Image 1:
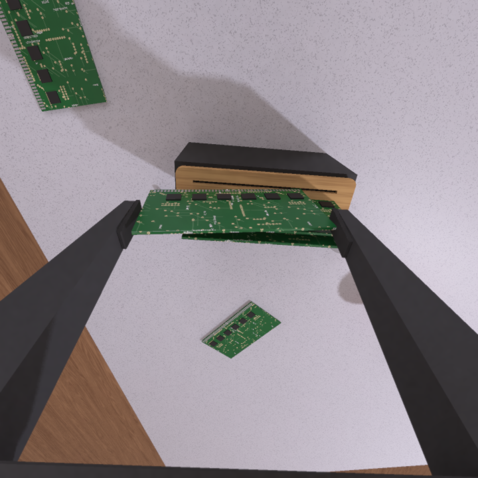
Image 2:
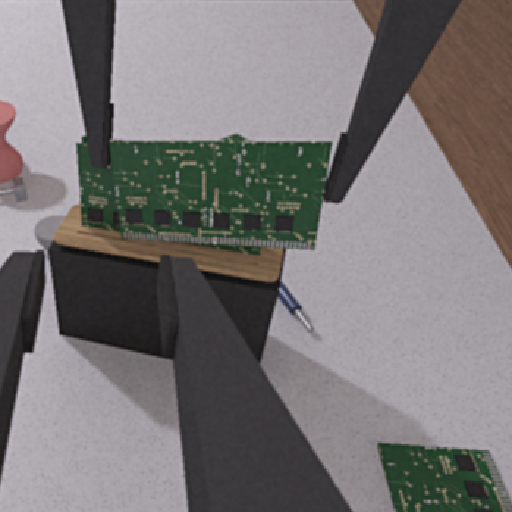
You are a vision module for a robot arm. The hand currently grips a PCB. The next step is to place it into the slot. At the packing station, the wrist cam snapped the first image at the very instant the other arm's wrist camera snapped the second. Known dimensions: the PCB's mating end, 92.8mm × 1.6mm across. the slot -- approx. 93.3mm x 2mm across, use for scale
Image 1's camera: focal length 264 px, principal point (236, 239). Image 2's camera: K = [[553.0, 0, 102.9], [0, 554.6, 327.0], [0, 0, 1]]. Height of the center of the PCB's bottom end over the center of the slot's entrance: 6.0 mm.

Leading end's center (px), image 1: (228, 190)
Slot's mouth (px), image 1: (266, 187)
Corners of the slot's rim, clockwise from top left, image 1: (195, 180), (334, 190), (333, 193), (195, 183)
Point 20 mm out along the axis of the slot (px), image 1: (269, 198)
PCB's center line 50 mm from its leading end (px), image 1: (238, 228)
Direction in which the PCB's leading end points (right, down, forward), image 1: [-0.12, -0.51, 0.85]
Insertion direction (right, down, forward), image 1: [-0.02, -0.50, 0.87]
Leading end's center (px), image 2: (213, 243)
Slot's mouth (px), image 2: (164, 247)
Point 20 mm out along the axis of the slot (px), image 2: (166, 213)
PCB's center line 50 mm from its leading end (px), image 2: (214, 146)
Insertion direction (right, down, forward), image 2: [0.03, 0.70, 0.72]
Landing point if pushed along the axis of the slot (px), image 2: (212, 253)
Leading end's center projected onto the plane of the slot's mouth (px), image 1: (228, 187)

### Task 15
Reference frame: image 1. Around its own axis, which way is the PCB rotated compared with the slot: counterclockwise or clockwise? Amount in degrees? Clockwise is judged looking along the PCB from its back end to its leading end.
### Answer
Counterclockwise, 2°

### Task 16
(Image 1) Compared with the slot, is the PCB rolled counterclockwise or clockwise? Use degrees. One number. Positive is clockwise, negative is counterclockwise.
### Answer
-2

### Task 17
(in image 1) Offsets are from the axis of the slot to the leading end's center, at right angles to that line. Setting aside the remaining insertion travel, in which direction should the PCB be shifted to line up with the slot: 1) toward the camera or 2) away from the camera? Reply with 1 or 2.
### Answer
2

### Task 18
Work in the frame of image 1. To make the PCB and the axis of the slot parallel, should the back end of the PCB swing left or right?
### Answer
Left

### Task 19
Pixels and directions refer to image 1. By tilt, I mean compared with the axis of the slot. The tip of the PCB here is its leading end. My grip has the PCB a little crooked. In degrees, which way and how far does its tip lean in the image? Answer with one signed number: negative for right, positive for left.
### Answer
6°

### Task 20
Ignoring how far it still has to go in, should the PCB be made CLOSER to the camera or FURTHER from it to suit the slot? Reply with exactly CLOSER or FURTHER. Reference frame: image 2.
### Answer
FURTHER

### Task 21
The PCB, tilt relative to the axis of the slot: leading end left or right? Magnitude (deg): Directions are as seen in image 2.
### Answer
Right, 6°

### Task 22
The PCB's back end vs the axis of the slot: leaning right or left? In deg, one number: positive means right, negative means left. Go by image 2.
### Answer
-6
